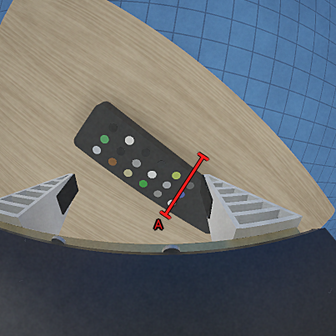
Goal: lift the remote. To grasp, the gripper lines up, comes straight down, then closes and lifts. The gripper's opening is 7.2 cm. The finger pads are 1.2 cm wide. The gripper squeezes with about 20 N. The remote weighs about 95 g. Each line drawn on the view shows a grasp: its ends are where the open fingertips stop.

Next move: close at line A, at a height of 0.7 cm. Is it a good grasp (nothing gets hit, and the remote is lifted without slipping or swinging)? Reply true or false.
true
